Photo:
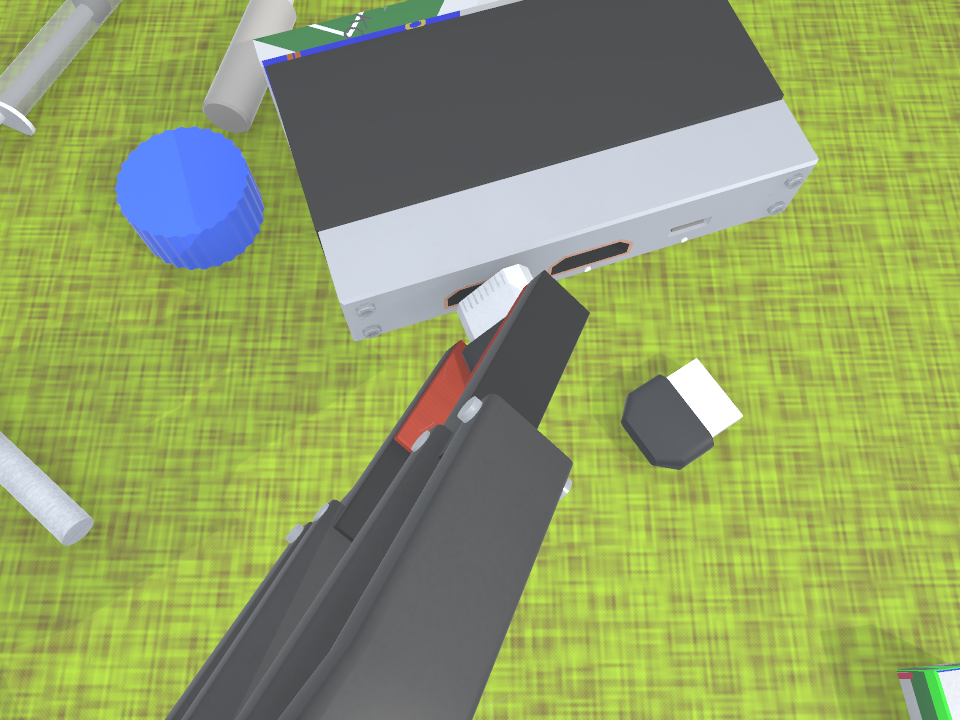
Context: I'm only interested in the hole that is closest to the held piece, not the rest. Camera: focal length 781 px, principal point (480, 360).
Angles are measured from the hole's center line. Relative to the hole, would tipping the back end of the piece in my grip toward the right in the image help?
No

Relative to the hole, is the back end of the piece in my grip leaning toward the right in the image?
Yes

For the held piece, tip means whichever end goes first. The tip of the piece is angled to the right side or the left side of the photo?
It is angled to the left side.

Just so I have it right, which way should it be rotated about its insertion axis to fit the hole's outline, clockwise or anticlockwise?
Clockwise

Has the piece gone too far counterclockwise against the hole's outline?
Yes

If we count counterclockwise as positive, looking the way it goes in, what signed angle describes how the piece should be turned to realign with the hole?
-38°

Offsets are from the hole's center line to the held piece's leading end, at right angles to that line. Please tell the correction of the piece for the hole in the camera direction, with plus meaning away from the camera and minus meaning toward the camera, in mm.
+3.3 mm

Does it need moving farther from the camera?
Yes.

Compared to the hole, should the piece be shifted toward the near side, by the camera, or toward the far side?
Toward the far side, 3.3 mm.

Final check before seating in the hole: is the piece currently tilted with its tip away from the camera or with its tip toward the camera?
It is tilted with its tip 3° away from the camera.
